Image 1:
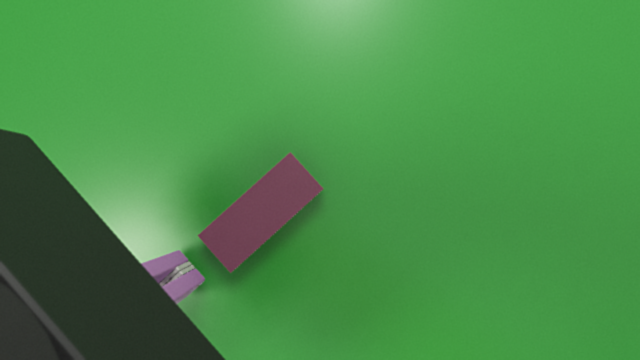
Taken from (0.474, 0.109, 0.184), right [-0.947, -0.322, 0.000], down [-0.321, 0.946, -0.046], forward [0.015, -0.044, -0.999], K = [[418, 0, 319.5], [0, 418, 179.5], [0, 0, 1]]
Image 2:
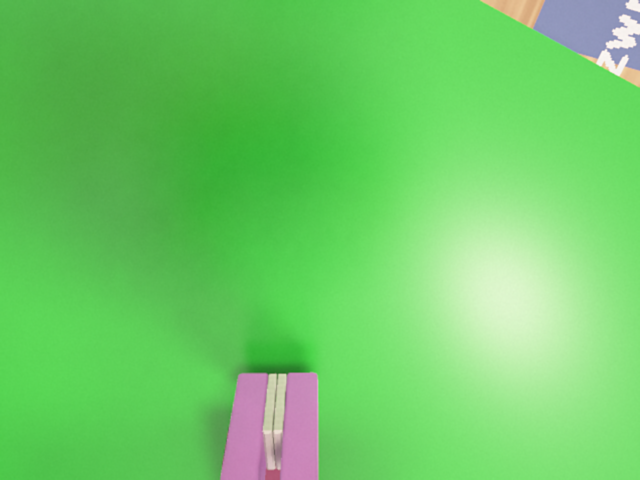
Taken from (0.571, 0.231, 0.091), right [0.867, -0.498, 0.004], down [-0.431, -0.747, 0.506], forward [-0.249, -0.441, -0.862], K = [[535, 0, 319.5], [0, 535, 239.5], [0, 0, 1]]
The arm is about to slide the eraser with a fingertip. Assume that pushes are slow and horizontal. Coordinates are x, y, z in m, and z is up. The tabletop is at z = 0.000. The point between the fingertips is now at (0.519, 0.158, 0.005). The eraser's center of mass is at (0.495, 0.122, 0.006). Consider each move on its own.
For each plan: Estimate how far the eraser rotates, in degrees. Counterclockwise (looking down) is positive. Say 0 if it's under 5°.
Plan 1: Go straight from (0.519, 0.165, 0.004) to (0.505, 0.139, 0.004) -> 0
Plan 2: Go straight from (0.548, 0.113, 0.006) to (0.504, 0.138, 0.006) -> 32
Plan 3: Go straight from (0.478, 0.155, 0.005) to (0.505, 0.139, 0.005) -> -32
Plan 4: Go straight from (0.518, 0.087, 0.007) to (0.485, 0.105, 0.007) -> -33
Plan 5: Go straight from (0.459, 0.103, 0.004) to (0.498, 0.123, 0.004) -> 33
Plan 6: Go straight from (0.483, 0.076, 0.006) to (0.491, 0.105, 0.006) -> 0
